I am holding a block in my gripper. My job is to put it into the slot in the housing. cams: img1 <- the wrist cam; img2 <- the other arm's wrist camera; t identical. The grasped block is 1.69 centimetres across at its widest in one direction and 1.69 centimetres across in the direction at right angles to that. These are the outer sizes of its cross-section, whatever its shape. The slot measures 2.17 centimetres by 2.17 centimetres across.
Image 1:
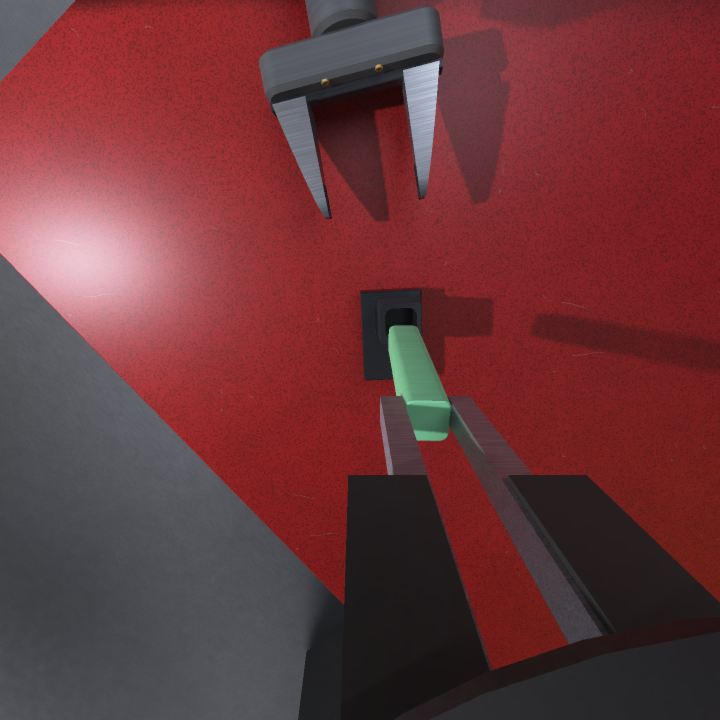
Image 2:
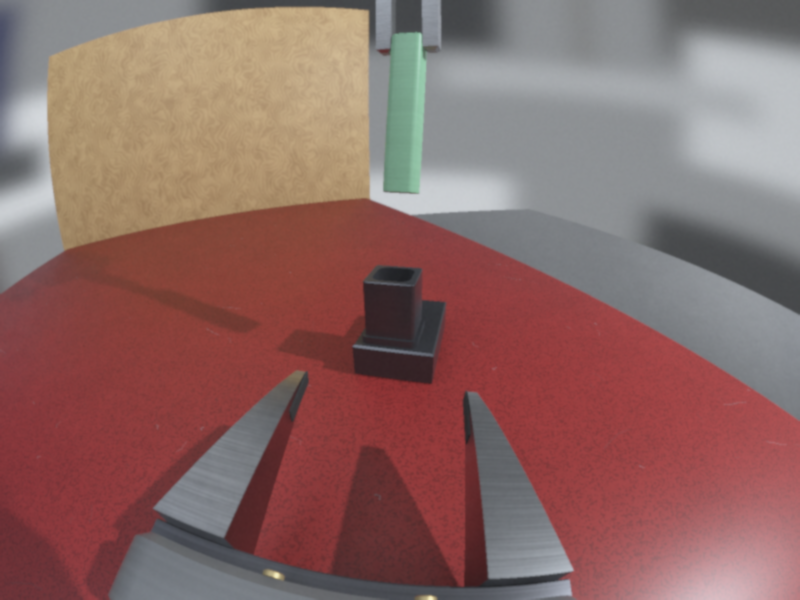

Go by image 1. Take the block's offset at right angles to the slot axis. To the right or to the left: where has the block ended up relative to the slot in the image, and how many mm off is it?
To the left, 4.1 mm
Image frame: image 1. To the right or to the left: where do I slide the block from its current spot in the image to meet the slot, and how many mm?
To the right, 4.1 mm
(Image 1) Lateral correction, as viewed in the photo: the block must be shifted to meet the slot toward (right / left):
Right
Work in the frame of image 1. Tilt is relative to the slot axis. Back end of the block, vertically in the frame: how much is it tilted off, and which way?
8°, down
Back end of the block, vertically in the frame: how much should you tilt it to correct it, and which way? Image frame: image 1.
8°, up
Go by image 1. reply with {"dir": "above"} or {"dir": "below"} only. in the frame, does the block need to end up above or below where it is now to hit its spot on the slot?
{"dir": "above"}
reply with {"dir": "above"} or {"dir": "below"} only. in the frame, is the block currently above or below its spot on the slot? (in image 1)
{"dir": "below"}
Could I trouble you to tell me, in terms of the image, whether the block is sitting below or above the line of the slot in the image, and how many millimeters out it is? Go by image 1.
Below, 1.6 mm
